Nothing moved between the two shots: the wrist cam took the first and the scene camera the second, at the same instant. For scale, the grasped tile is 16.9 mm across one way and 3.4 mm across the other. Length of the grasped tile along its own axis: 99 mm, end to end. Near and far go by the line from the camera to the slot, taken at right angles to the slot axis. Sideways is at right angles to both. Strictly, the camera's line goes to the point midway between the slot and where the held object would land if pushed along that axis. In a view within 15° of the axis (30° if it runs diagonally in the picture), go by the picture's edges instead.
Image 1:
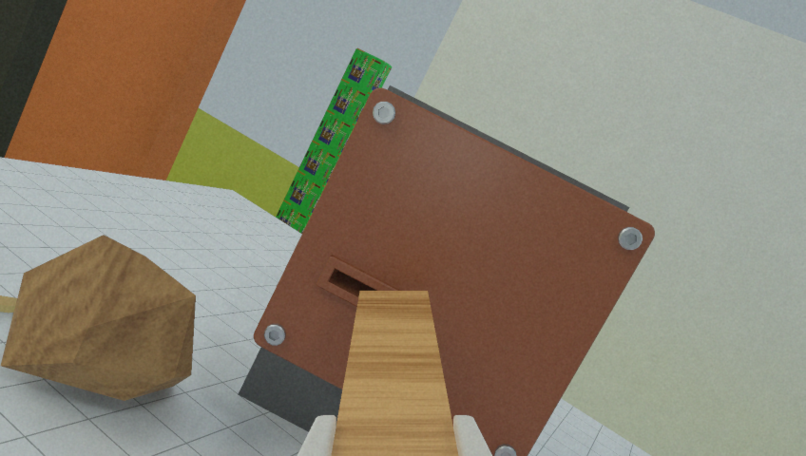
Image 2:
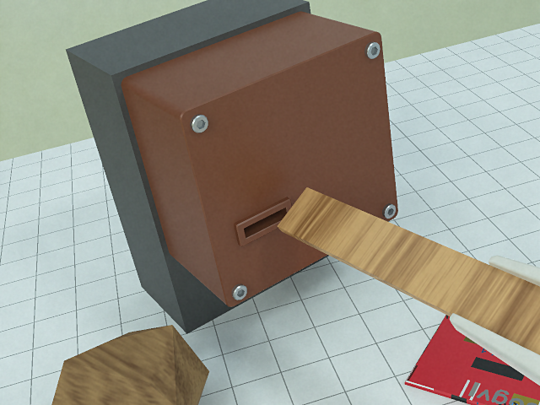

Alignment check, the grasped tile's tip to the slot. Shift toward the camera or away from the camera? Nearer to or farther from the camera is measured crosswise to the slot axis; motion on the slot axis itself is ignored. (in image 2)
toward
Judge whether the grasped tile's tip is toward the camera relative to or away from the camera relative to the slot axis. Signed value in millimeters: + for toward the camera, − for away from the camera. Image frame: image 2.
-2
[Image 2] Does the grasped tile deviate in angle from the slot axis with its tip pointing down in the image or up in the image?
down
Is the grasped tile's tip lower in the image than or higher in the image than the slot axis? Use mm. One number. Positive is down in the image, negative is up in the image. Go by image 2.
-9
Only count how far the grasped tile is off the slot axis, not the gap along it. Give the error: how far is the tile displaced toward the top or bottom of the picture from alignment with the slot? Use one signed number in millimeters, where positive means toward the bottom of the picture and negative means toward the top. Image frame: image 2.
-9 mm
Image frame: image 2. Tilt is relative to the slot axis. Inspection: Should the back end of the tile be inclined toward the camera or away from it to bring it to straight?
The back end should be inclined 4° toward the camera.
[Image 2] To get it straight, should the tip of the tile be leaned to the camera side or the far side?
Lean it 4° to the far side.
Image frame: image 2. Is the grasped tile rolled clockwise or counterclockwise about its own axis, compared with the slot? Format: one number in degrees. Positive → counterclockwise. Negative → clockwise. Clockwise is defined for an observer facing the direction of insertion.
27
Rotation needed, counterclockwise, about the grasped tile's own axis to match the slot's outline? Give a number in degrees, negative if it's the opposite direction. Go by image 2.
-27
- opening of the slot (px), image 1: (360, 290)
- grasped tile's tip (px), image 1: (393, 296)
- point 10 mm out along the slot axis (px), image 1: (354, 299)
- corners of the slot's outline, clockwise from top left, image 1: (334, 268), (394, 299), (387, 312), (327, 281)
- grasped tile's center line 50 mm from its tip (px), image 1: (394, 374)
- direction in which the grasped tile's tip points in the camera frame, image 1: [0.00, -0.18, 0.98]
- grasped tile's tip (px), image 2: (294, 209)
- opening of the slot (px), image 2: (266, 222)
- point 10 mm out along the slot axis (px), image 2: (282, 234)
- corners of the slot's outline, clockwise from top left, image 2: (244, 228), (286, 207), (288, 217), (246, 238)
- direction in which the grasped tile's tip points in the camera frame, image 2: [-0.64, -0.30, 0.71]
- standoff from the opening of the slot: 6 mm
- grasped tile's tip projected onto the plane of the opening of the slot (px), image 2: (284, 203)
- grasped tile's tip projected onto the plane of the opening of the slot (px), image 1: (396, 291)
